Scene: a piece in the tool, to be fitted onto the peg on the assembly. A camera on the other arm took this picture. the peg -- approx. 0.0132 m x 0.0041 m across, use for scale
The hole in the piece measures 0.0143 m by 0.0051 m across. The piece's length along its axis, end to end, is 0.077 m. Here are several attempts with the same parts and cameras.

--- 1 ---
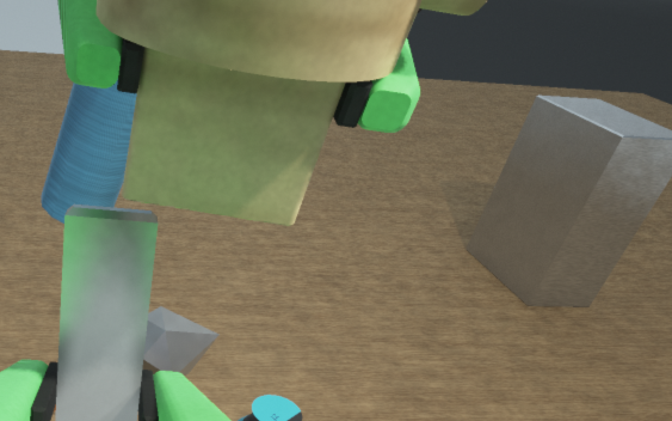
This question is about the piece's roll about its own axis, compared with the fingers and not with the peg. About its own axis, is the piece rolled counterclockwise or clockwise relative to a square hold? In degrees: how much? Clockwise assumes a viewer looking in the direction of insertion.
1° clockwise
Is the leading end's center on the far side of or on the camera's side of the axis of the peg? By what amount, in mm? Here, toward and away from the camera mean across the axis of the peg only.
8 mm to the camera's side
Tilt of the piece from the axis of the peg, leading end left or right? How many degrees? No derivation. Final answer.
5° left

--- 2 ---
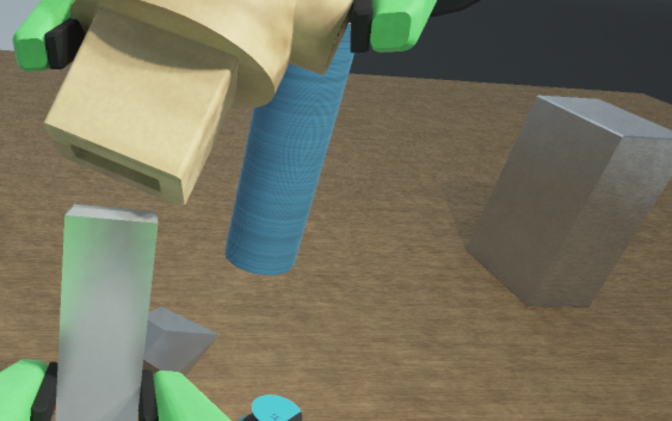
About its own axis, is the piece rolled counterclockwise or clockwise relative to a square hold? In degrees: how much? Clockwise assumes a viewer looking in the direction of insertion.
8° counterclockwise
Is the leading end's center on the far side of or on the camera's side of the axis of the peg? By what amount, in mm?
3 mm to the far side
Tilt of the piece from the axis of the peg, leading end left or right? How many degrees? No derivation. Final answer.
21° left

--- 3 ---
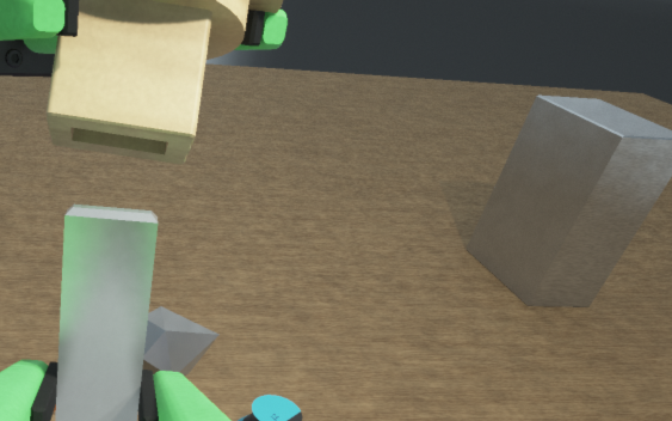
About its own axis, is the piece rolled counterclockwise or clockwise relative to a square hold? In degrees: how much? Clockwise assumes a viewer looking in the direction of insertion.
26° clockwise
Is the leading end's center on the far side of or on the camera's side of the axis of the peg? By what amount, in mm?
7 mm to the far side
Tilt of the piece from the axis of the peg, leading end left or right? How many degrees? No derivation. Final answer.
4° left

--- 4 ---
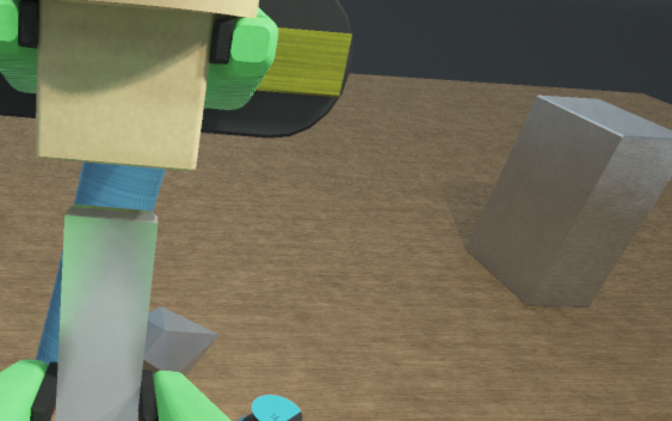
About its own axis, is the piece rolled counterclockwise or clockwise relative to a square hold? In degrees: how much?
0°
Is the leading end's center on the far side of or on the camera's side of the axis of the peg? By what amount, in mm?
0 mm
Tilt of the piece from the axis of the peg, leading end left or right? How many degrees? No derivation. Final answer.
0°

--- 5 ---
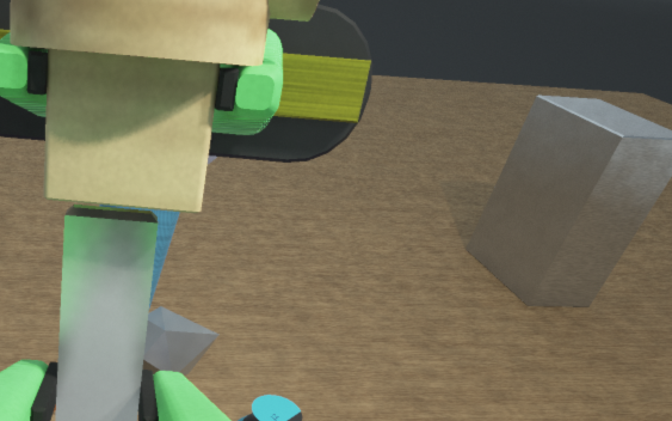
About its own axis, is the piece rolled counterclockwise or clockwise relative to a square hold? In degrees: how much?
0°
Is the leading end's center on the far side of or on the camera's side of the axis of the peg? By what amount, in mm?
1 mm to the camera's side
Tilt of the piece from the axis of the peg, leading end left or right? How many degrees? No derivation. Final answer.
0°

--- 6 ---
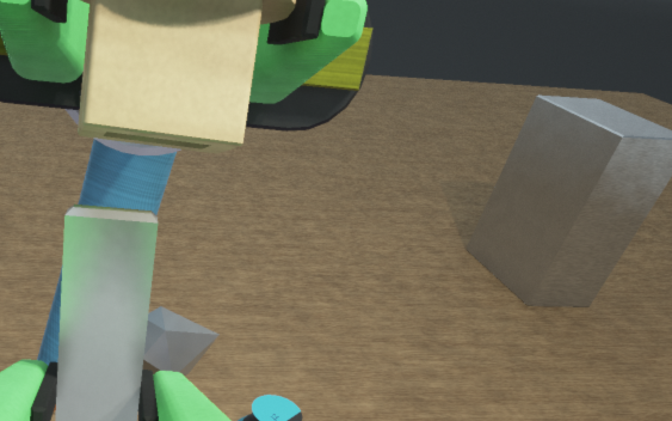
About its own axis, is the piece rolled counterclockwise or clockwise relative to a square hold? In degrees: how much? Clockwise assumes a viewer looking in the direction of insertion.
7° counterclockwise
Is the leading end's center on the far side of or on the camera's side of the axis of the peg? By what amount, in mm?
0 mm
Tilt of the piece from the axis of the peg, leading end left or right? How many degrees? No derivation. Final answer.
1° left
